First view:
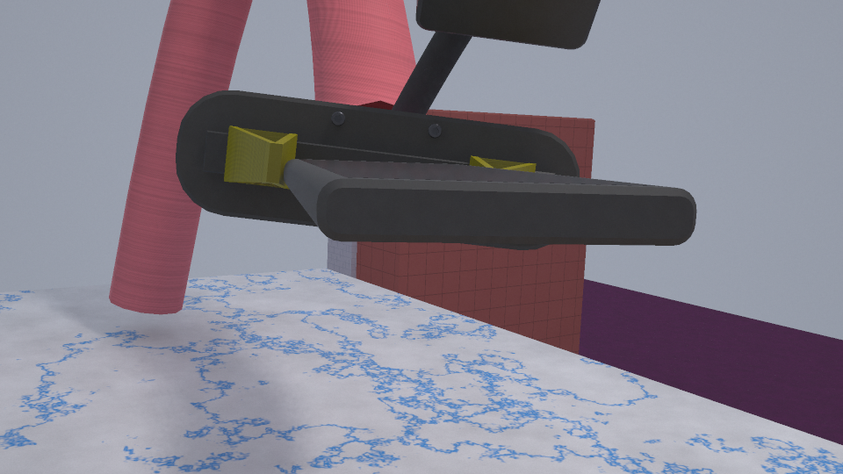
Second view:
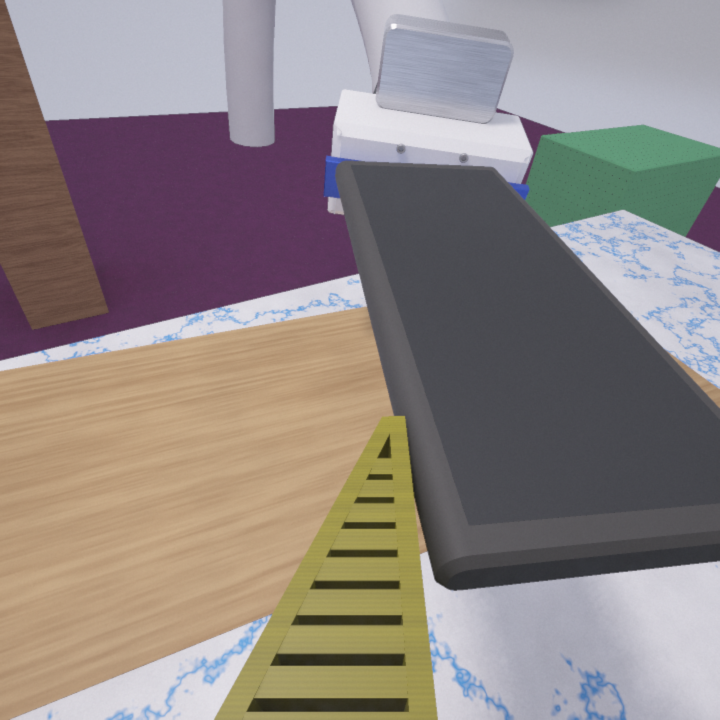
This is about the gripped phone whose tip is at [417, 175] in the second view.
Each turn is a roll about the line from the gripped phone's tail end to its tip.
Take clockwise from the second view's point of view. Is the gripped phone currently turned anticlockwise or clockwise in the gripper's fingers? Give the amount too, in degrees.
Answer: clockwise, 5°
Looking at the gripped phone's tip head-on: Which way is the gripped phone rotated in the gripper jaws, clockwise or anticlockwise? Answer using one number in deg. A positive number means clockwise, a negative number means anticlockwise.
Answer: -5
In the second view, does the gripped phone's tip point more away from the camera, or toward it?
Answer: away
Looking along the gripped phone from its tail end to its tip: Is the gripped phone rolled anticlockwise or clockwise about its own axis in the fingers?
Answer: clockwise
